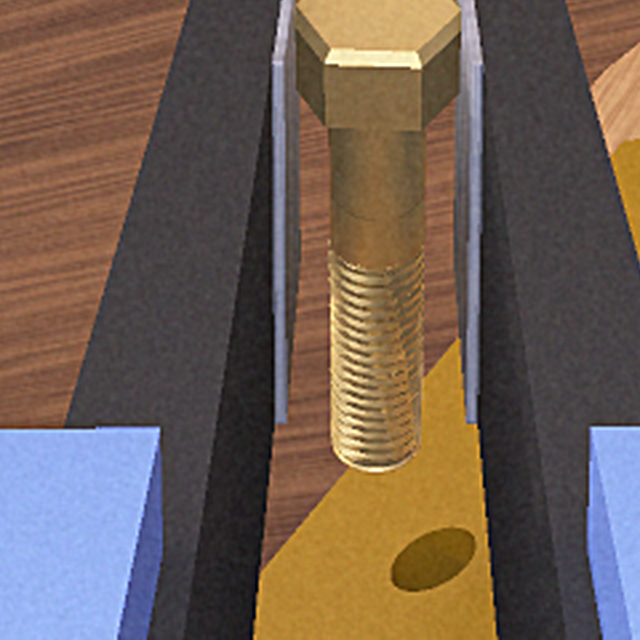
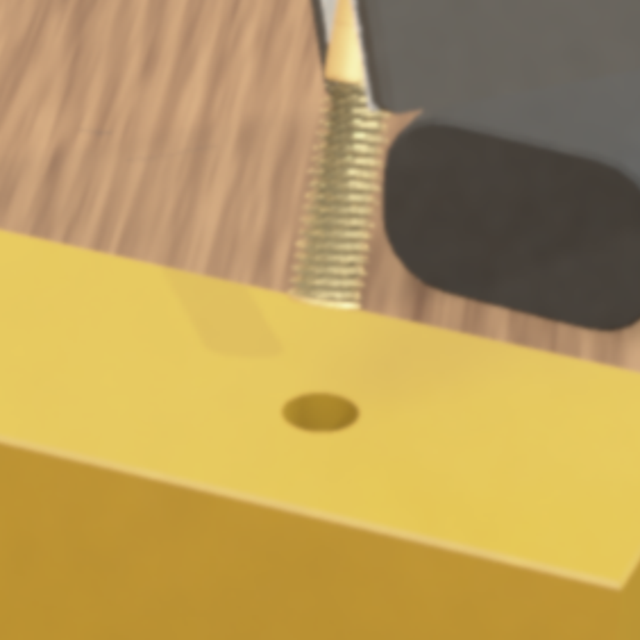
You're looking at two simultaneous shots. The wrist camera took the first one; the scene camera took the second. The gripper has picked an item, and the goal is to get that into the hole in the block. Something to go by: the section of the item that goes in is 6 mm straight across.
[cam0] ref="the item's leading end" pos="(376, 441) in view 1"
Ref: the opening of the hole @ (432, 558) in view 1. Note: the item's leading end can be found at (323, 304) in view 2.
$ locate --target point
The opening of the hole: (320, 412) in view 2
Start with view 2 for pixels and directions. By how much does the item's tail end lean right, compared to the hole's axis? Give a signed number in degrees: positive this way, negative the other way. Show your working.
Tip at (323, 304)
10 mm back along its center line: (344, 179)
If it were straight, that would be at (326, 192)
The difference has a component of 17.6 px right
At about 12.87 px/mm, that's 17.6 / 12.87 = 1.4 mm
Its tail end leans asin(1.4 / 10) = 8° that way, so its tip points left
So: +8
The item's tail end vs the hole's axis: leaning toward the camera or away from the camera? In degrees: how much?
25 degrees away
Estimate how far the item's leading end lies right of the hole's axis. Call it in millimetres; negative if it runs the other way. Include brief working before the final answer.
Tip at (323, 304), hole at (320, 412)
Gap along the axis ≈ 9.9 mm
Pushed straight in, it lands at (320, 412)
Its miss has a component of 0.0 px left
Scale that way ≈ 12.57 px/mm
Offset = 0.0 / 12.57 = 0.0 mm
So: 0.0
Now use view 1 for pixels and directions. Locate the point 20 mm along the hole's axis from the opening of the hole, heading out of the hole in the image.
(315, 316)
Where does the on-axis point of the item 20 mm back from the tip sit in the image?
(377, 209)
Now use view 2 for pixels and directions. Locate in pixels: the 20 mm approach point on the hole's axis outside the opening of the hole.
(326, 190)
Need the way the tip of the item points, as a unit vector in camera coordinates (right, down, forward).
[-0.17, 0.98, 0.06]
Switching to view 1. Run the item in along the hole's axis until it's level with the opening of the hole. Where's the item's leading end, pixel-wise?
(432, 558)
